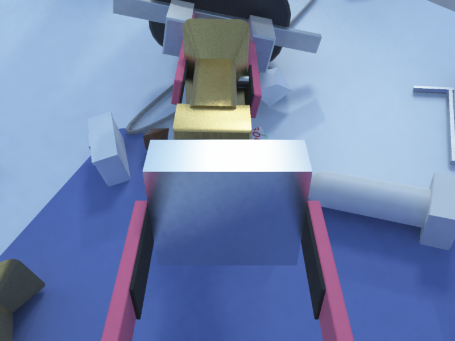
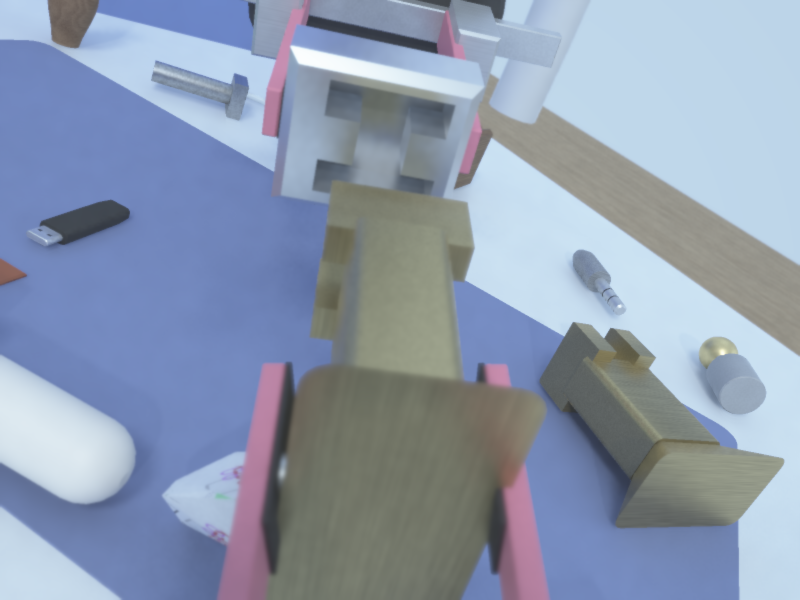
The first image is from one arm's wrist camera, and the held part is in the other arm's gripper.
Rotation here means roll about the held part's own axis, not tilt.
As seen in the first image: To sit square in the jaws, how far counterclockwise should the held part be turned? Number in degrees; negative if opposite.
-10
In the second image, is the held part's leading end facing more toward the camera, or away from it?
Away
